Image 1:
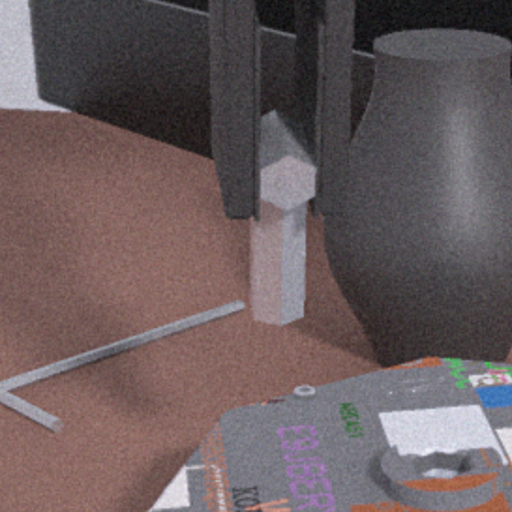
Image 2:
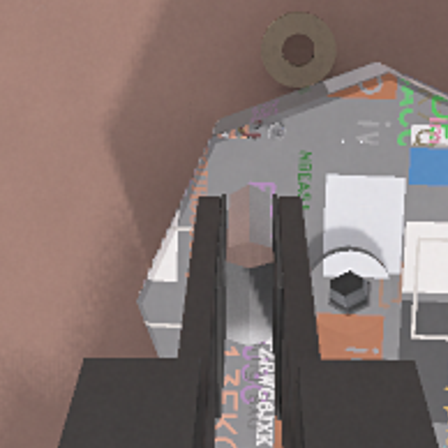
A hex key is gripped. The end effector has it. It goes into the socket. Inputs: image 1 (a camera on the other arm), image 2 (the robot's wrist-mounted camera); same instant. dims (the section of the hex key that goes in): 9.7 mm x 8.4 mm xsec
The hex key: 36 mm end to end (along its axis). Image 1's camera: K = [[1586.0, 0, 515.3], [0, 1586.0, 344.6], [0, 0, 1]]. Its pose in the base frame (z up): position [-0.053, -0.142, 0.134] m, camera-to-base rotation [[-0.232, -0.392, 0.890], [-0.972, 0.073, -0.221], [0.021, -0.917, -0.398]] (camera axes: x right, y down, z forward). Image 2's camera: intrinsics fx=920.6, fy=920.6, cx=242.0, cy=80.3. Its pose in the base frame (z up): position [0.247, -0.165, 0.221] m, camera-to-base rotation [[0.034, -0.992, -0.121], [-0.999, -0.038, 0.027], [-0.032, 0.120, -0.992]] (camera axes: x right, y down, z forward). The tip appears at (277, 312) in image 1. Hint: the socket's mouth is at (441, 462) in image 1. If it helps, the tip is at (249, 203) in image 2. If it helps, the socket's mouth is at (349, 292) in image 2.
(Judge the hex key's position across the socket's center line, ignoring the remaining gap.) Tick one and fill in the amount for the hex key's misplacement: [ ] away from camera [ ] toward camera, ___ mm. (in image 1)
Away from camera, 21 mm

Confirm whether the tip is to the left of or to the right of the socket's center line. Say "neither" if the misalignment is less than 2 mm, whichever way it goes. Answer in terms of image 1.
left

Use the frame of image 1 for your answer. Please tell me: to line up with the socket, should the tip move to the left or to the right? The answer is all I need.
right

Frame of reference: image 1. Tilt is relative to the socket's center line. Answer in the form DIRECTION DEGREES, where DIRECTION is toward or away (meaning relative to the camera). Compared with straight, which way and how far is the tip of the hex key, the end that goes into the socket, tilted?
away 11
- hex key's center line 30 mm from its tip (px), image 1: (278, 154)
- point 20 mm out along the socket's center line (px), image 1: (442, 349)
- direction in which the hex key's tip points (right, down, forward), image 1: [-0.09, 0.83, 0.56]
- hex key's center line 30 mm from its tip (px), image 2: (249, 276)
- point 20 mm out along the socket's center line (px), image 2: (357, 325)
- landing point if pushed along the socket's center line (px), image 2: (251, 183)
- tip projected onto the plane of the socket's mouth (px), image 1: (281, 408)
